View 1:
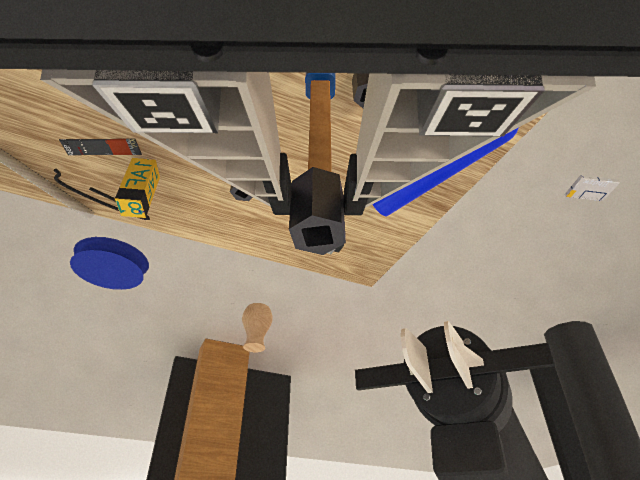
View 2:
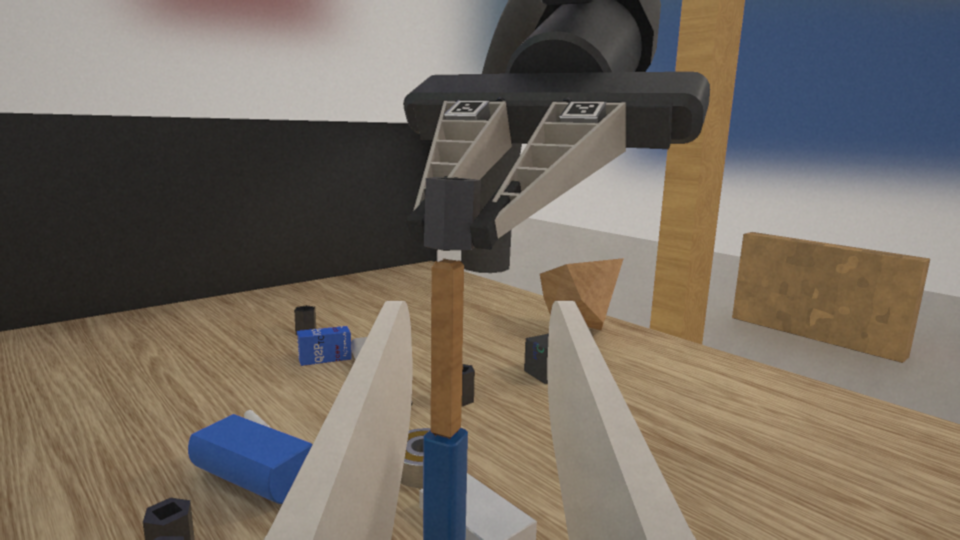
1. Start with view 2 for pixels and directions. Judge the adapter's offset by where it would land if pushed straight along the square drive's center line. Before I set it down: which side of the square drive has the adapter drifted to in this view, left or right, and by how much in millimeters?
Right, 1.2 millimeters

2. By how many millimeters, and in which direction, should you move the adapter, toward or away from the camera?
3.7 mm toward the camera

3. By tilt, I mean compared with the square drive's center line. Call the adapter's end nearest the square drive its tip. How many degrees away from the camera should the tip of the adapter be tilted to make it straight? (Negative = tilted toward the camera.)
2°

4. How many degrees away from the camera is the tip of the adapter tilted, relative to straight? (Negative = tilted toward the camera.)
-2°
